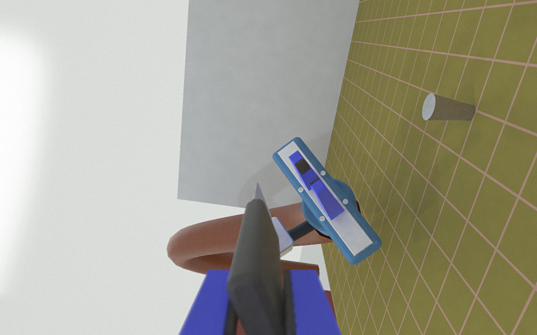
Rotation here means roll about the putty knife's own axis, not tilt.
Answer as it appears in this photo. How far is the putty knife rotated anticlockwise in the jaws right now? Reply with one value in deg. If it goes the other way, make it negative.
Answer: +21
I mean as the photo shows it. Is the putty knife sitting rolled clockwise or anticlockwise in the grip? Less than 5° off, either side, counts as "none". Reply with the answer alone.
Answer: Anticlockwise
